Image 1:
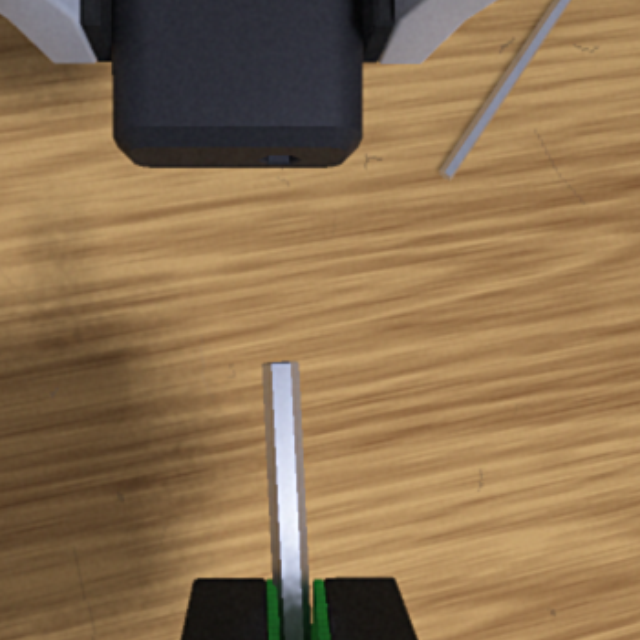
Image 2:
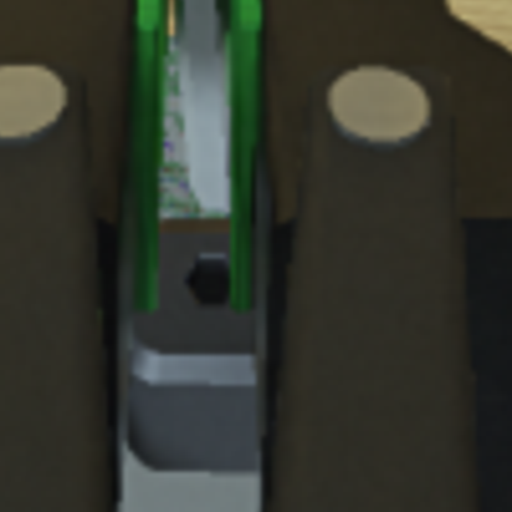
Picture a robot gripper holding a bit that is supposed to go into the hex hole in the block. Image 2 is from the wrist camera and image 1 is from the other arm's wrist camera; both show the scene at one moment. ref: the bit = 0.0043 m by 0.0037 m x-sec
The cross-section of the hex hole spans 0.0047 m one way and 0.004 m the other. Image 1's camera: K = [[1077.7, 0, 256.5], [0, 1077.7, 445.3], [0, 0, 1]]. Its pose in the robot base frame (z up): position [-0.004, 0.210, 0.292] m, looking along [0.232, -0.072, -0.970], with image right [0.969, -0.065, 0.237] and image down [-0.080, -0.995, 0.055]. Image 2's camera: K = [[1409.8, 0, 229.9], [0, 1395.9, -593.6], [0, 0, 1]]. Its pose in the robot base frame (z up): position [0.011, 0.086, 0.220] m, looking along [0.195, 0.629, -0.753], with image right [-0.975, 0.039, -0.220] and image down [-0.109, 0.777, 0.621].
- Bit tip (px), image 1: (280, 361)
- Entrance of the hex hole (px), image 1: (279, 160)
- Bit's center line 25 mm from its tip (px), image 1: (290, 578)
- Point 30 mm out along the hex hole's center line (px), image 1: (280, 424)
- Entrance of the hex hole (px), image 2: (212, 280)
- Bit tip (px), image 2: (215, 187)
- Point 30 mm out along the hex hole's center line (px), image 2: (217, 153)
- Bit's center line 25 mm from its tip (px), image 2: (205, 47)
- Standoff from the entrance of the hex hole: 23 mm
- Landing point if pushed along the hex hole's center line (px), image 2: (212, 279)
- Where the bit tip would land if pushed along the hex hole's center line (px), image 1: (279, 160)
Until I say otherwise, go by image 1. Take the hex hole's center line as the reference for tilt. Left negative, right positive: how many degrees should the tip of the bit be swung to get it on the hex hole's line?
3°
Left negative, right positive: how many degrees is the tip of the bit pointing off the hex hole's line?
-3°
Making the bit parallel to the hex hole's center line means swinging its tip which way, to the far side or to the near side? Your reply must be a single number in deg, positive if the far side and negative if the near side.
1
